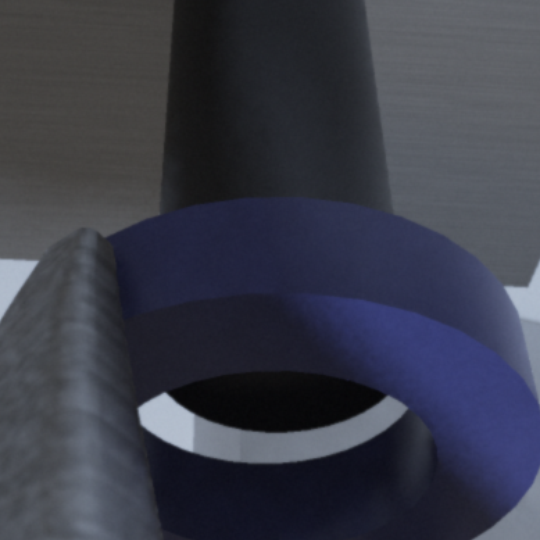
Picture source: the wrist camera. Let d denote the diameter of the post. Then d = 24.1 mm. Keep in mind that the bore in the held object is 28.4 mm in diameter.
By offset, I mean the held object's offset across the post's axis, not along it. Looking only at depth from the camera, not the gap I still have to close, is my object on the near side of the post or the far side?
It's on the far side.
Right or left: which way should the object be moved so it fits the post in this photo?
right
